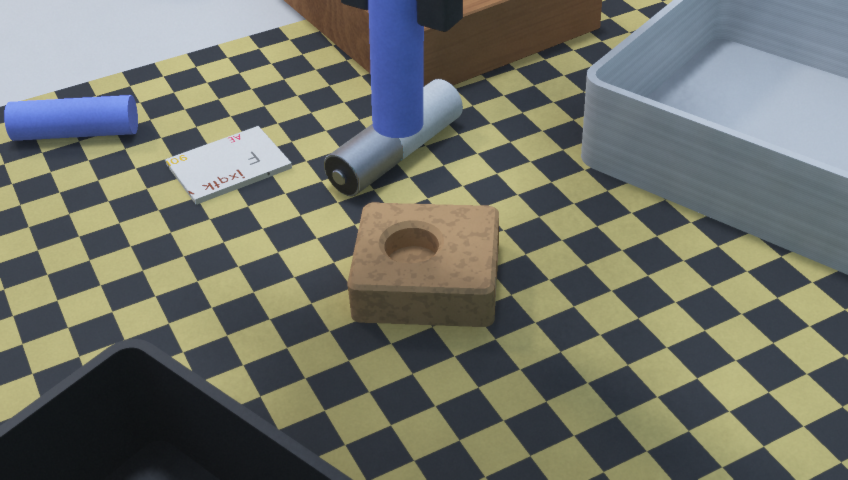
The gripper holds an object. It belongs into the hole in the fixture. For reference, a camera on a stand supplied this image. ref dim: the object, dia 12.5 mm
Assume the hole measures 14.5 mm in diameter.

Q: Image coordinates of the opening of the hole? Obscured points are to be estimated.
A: (411, 241)
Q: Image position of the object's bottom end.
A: (397, 123)
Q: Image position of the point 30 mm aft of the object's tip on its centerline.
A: (396, 13)
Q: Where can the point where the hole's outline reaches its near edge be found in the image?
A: (412, 259)
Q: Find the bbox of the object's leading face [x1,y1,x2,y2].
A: [372, 109, 423, 138]
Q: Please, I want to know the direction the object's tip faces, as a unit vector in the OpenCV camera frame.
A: [0.00, 0.76, 0.65]
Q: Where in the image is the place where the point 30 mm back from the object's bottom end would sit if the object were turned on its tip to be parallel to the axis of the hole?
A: (390, 14)
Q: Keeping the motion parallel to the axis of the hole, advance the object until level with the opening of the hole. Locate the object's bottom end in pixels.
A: (405, 233)
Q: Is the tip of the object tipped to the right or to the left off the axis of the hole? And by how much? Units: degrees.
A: left, 2°
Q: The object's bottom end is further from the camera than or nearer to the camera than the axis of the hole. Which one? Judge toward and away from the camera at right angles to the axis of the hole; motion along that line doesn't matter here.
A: further
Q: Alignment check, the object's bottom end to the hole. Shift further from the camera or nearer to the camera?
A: nearer
